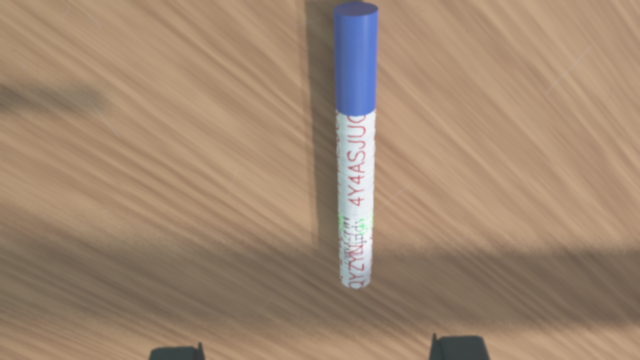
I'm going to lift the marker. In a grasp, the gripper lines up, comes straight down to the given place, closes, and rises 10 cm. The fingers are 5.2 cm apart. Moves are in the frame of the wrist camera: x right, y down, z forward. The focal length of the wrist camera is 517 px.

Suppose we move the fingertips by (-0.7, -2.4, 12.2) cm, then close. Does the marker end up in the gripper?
No

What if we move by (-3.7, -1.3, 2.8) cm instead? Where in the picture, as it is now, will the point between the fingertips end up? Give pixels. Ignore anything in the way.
(190, 275)

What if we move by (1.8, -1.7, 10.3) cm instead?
(361, 234)

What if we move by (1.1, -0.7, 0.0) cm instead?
(364, 321)

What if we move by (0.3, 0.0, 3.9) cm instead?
(327, 311)
